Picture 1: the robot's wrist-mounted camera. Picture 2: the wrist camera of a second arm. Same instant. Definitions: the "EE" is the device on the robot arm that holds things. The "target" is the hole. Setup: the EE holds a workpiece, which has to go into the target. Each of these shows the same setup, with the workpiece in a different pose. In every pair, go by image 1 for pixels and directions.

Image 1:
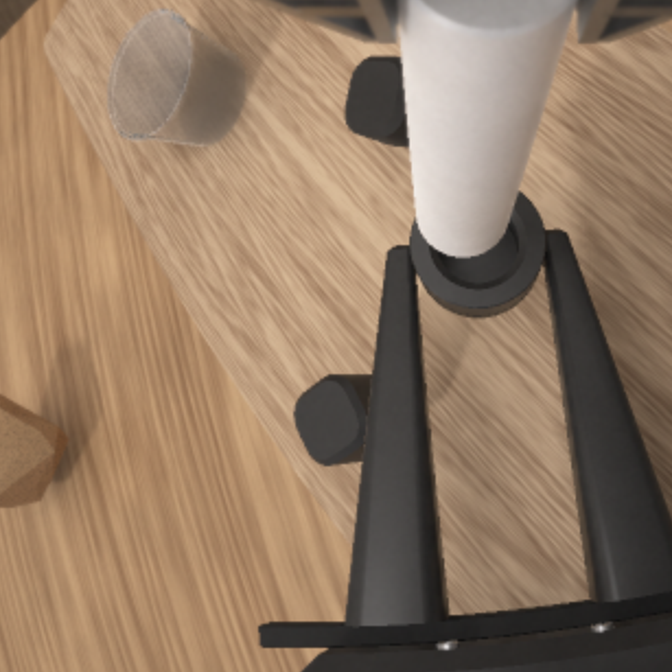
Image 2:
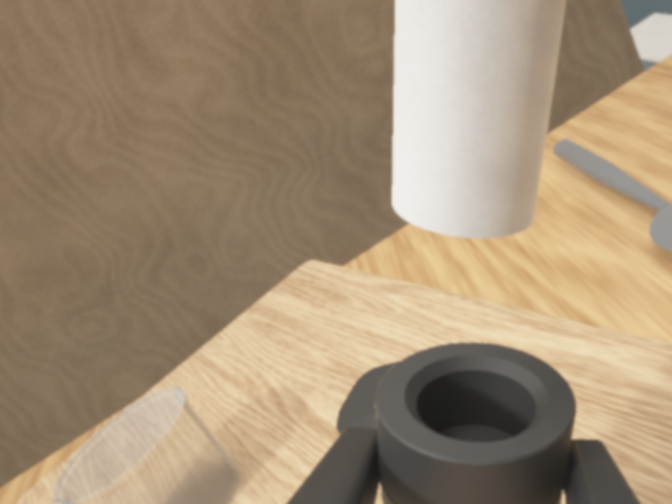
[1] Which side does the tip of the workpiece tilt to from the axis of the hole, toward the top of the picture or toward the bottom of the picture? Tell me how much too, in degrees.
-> 1° down
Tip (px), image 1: x=462, y=212
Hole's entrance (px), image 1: x=478, y=241
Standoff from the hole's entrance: 33.1 mm

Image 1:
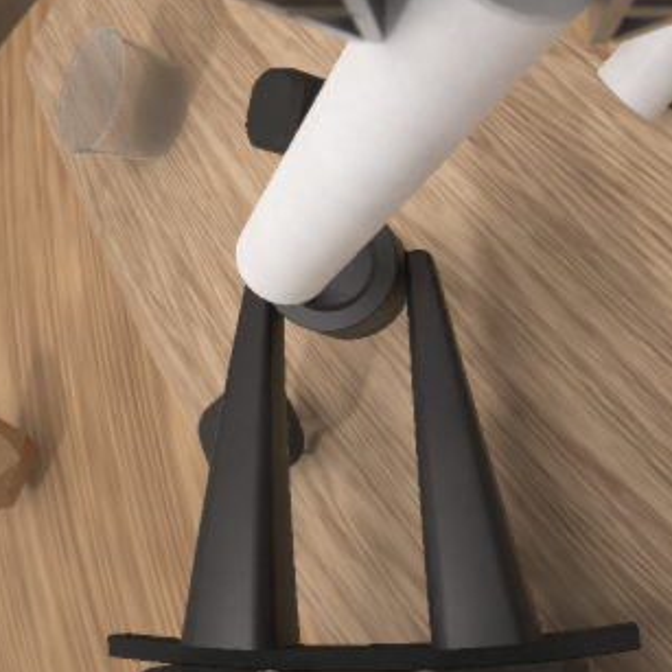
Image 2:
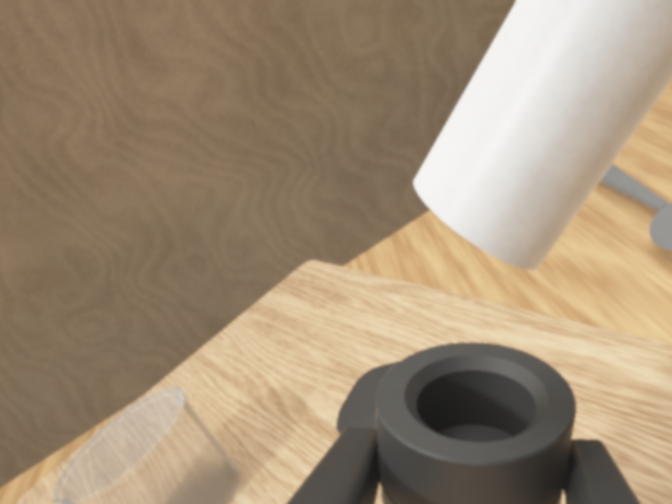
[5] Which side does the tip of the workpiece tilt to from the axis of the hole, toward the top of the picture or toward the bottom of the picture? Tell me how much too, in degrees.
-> 9° down
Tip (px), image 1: x=284, y=257
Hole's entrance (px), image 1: x=327, y=261
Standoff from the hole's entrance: 33.4 mm

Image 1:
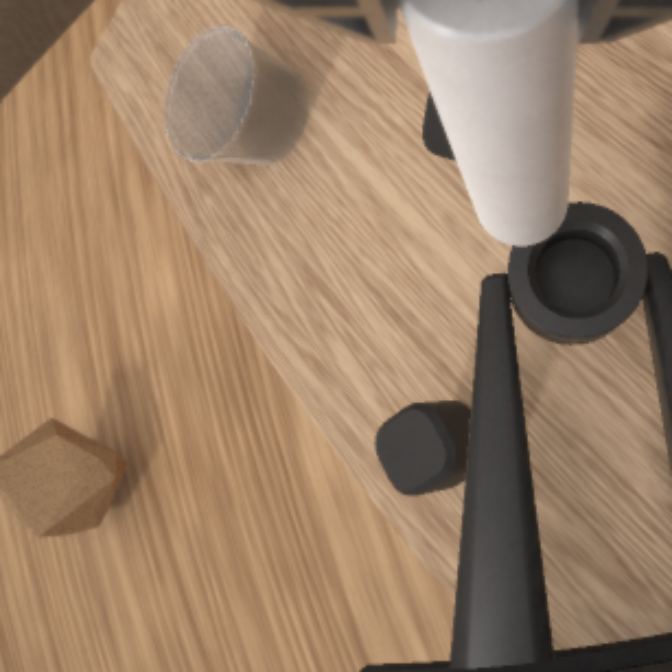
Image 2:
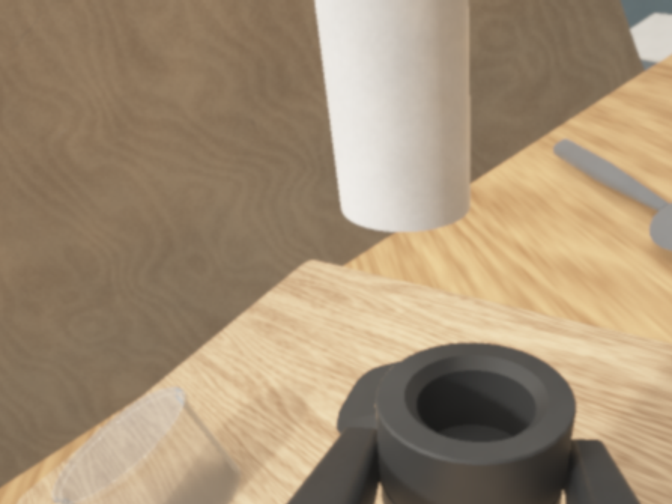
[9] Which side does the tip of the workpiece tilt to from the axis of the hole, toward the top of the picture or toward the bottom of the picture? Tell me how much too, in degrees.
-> 0°
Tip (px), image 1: x=521, y=200
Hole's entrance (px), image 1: x=578, y=269
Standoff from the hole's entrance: 27.8 mm

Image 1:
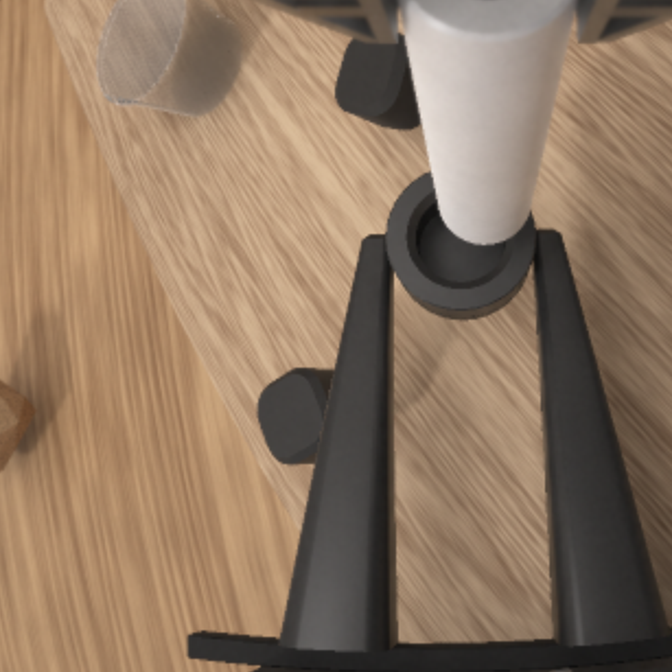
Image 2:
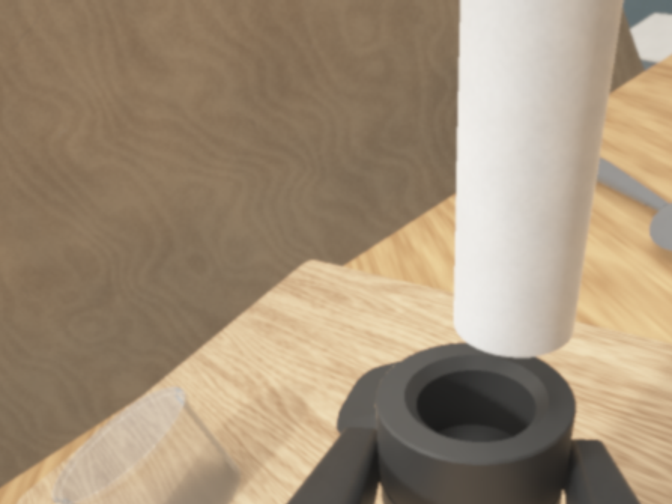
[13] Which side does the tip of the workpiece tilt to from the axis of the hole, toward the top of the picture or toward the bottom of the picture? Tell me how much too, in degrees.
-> 0°
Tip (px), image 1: x=484, y=199
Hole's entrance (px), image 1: x=460, y=236
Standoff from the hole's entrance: 11.3 mm

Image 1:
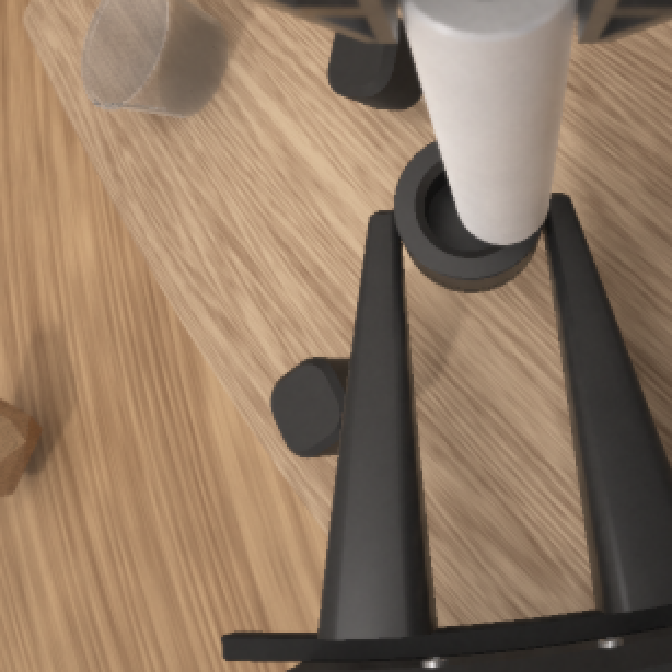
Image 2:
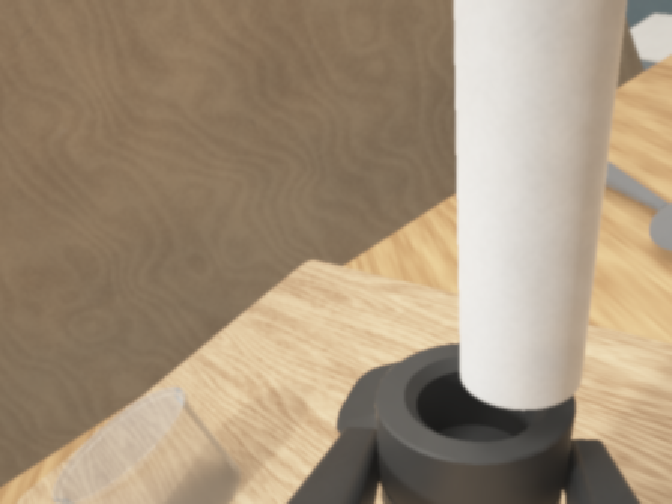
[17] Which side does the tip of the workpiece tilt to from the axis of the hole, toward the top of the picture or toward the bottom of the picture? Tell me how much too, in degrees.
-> 0°
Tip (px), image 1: x=502, y=199
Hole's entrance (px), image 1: x=470, y=204
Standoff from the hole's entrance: 6.2 mm

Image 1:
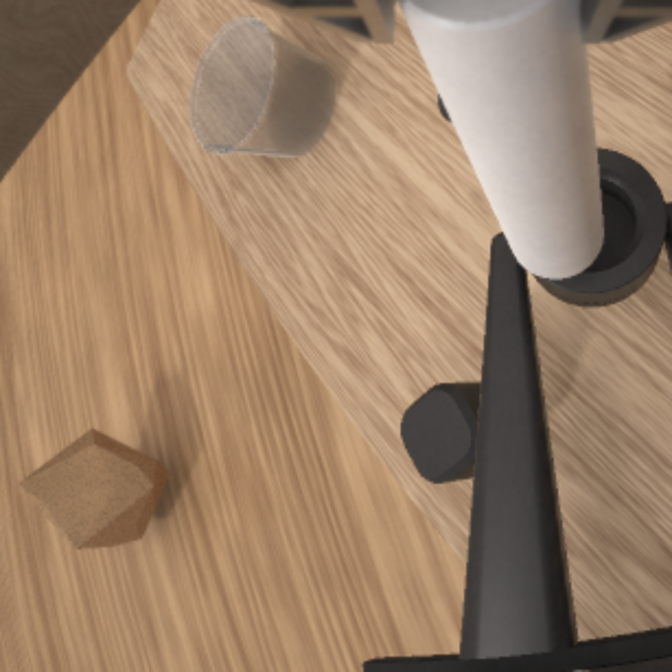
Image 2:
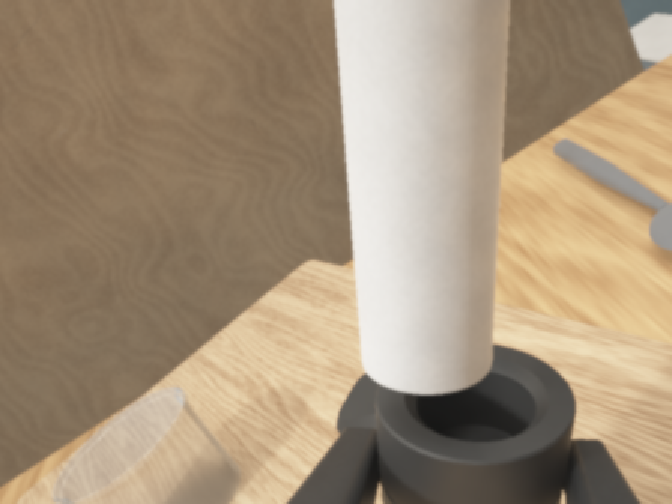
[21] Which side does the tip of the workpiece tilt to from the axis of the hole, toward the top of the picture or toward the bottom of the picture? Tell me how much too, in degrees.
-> 3° down
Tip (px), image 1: x=556, y=233
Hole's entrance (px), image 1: x=591, y=218
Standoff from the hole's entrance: 10.0 mm
